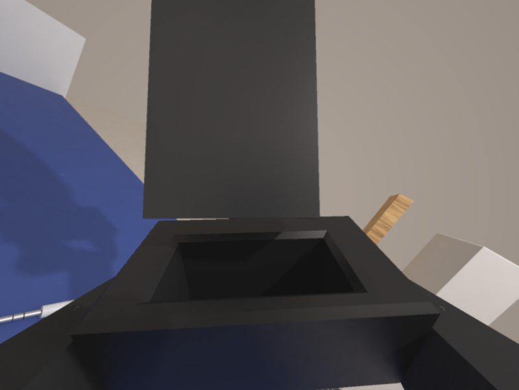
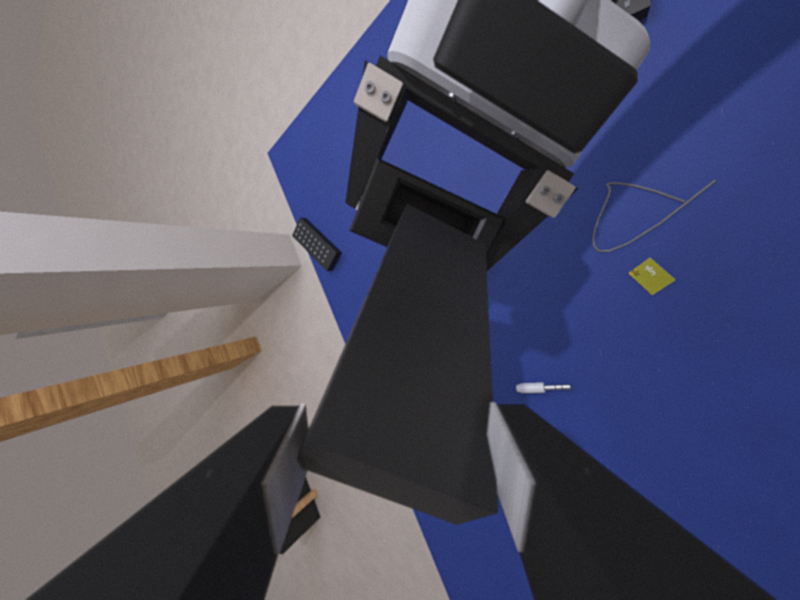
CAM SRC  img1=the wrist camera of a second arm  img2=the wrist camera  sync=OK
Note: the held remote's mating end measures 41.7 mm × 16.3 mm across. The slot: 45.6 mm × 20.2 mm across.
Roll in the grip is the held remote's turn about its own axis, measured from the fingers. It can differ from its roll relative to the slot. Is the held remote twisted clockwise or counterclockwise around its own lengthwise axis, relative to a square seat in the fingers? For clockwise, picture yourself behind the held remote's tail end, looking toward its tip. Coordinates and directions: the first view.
clockwise

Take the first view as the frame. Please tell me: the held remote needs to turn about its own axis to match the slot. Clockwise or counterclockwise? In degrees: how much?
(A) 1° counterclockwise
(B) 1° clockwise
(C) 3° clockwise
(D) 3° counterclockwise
D

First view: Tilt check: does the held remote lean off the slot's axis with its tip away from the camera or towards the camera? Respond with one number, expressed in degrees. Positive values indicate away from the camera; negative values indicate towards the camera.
-28

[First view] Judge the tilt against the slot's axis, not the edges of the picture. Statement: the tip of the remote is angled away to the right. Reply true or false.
false

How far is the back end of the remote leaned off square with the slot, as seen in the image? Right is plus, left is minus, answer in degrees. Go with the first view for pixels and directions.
2°

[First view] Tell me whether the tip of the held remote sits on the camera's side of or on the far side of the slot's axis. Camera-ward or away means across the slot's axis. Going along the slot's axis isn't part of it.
far side
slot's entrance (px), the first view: (253, 258)
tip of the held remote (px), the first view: (235, 217)
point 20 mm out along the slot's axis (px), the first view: (253, 188)
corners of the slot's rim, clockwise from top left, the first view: (178, 238), (323, 233), (356, 286), (147, 296)
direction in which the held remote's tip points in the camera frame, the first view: [0.00, 1.00, -0.07]
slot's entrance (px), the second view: (433, 220)
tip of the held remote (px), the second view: (438, 237)
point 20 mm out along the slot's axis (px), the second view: (439, 220)
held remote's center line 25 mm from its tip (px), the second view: (433, 266)
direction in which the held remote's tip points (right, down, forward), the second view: [0.19, -0.64, 0.74]
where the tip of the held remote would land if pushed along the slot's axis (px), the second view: (436, 236)
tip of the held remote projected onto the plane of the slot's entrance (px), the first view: (236, 242)
